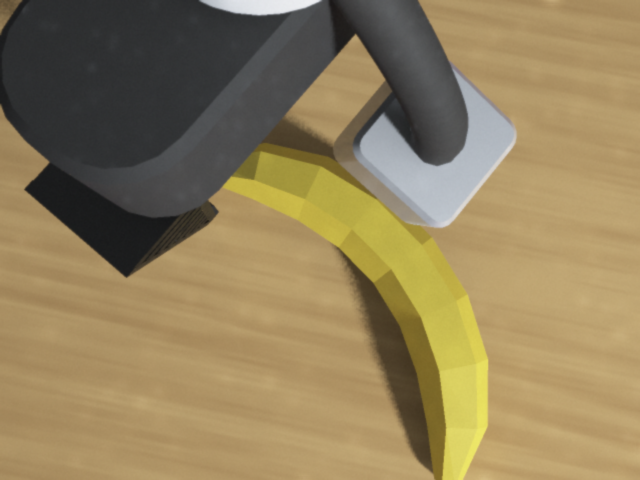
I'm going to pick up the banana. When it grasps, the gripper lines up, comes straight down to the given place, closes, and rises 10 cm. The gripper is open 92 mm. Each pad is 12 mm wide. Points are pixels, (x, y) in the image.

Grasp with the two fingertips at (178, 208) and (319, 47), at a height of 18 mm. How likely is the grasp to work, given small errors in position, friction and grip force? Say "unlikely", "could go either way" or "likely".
unlikely
